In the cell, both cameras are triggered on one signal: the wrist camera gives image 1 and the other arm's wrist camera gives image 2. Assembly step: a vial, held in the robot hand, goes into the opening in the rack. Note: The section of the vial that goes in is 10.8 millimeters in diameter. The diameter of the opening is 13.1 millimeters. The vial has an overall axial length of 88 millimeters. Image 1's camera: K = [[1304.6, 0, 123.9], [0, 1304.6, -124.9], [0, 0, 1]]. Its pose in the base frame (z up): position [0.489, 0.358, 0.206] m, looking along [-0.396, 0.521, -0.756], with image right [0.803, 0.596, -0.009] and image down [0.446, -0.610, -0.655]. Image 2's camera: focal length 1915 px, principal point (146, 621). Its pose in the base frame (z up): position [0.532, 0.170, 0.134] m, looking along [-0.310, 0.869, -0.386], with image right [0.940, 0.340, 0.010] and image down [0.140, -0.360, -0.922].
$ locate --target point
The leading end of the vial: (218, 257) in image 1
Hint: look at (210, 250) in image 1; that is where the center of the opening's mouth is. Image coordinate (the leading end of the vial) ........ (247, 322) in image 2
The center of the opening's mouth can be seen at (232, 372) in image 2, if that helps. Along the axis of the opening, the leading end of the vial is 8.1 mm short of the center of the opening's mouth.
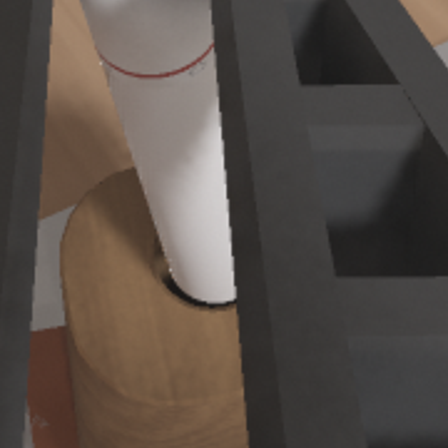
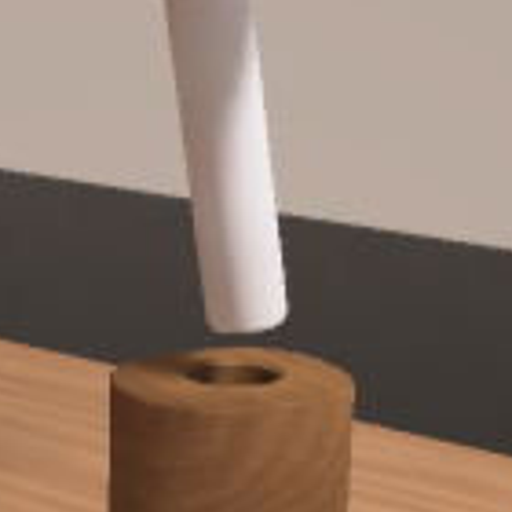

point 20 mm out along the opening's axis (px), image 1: (217, 165)
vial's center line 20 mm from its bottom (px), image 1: (194, 168)
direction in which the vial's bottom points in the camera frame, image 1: [0.17, 0.65, 0.74]
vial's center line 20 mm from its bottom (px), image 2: (229, 173)
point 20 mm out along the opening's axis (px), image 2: (236, 226)
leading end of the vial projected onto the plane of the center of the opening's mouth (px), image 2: (246, 380)
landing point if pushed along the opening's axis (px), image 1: (214, 289)
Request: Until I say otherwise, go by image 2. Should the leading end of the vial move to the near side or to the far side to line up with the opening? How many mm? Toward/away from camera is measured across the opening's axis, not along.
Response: far side, 4.3 mm
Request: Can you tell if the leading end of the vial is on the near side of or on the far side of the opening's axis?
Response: near side
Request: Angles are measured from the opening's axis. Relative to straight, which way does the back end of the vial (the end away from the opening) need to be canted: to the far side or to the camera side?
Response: Far side
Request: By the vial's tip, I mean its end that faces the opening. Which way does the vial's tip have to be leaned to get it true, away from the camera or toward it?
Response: Toward
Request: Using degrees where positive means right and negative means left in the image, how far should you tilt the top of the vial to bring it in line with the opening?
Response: 9°
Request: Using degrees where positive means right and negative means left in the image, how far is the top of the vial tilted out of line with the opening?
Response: -9°
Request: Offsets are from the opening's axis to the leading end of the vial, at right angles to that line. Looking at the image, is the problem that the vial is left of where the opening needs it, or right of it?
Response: It's right of it.
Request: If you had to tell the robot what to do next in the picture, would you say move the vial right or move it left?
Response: I'd say move it left.
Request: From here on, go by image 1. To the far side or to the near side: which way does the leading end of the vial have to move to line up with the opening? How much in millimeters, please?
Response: far side, 4.6 mm
